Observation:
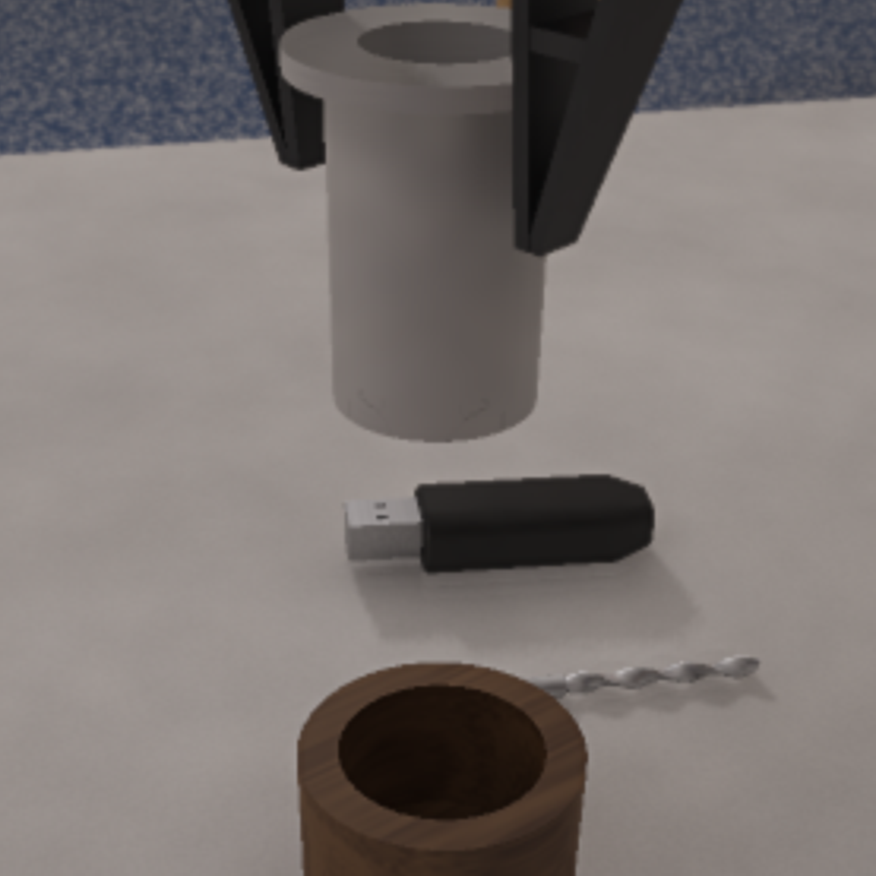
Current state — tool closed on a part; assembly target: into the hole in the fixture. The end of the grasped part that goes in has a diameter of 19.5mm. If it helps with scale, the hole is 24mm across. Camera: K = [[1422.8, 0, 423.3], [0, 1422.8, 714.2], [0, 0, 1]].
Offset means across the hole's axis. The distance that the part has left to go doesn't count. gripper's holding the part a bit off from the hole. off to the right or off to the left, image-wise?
to the left
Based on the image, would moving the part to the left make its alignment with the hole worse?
Yes
